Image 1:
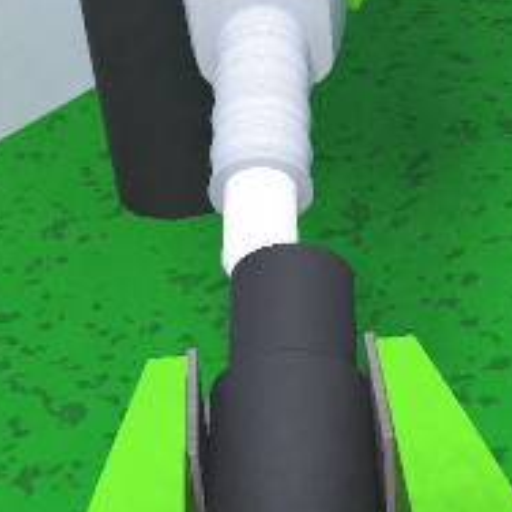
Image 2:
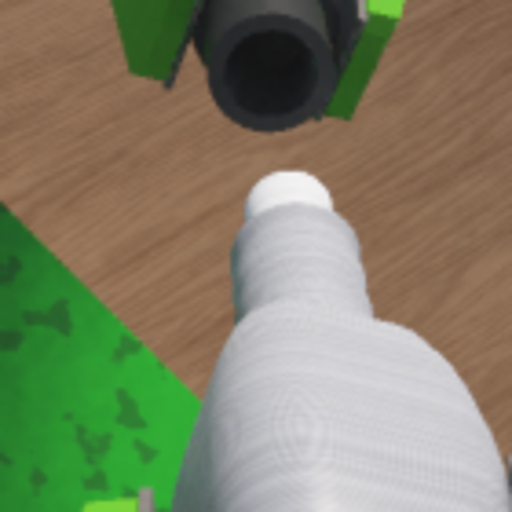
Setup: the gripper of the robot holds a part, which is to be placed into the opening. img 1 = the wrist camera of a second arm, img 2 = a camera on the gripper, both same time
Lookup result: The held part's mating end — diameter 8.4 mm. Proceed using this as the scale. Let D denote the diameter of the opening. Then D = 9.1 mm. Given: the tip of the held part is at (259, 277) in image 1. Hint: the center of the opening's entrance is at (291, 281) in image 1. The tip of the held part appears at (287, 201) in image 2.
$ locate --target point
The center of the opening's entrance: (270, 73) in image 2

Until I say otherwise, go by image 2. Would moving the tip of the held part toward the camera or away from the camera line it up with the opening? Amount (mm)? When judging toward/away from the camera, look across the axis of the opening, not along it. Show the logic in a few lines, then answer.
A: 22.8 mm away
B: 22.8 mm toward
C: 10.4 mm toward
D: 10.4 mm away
Image 2: leading end at (287, 201), opening at (270, 73)
Image 1: leading end at (259, 277), opening at (291, 281)
Let g be the gap along the axis, d the offset away from image 2's camera, and s the offset to the right in image 2
s ≈ -0.1 mm
In image 2 it looks 12.6 mm out along the axis: 0.37 g + 0.93 d = 12.6
In image 1 it looks 0.4 mm out along the axis: 0.79 g - 0.57 d + 0.21 s = 0.4
Solving: g = 8.0 mm, d = 10.4 mm
So: C
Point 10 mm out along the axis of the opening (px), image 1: (291, 206)
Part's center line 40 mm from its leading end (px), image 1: (262, 30)
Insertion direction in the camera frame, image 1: [-0.05, 0.76, -0.65]
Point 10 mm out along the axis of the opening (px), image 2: (276, 113)
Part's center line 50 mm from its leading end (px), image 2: (326, 489)
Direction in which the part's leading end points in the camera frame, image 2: [-0.04, -0.48, 0.88]
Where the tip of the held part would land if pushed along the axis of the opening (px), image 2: (282, 168)
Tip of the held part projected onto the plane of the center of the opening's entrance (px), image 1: (258, 337)
